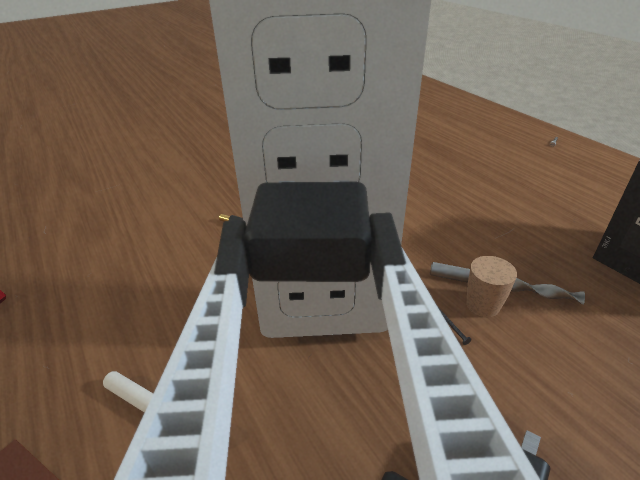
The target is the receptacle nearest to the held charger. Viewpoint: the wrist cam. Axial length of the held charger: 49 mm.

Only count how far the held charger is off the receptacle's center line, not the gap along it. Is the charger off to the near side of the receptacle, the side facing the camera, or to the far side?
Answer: far
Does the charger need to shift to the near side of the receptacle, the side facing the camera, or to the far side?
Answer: near
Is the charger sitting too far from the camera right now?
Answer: Yes
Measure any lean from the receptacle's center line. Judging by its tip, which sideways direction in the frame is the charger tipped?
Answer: Right
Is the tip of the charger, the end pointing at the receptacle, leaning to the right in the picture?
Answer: Yes
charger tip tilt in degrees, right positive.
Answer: 5
